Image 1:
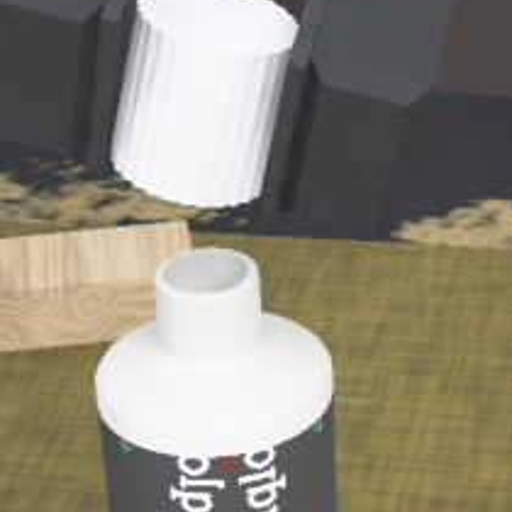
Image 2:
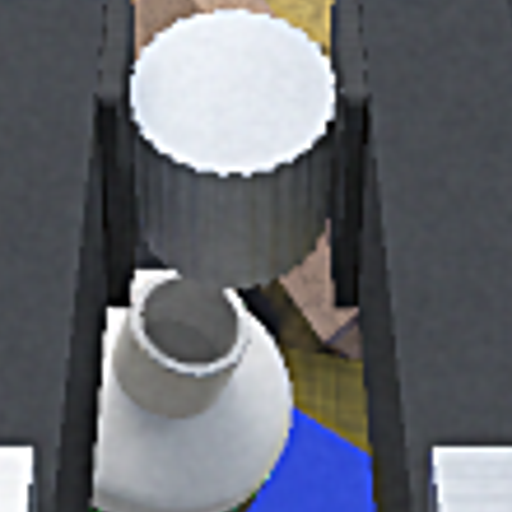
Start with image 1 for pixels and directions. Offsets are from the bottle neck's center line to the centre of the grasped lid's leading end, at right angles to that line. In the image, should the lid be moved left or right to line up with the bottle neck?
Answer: Right

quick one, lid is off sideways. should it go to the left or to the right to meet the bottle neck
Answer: to the right

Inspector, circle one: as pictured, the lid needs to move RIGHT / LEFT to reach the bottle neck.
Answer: Right

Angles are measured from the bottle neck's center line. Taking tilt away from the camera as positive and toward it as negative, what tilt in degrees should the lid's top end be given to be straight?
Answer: +3°

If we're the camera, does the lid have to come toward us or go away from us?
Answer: away from us

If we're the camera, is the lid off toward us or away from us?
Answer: toward us

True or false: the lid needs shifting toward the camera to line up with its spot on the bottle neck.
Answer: False

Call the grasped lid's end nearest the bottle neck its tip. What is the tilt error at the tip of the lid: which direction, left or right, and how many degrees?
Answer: Left, 14°

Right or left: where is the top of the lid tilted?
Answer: right
